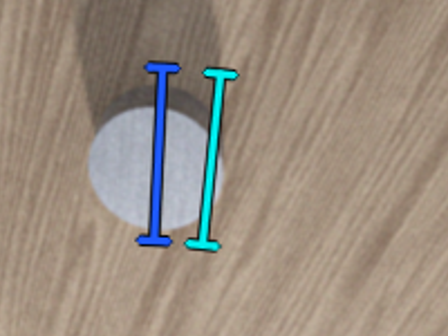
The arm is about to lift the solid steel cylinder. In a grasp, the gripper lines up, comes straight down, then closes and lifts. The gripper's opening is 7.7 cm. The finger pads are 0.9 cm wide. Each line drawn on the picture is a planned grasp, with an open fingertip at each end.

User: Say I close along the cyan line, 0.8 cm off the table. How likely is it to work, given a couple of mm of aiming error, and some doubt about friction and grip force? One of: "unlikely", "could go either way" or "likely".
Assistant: unlikely
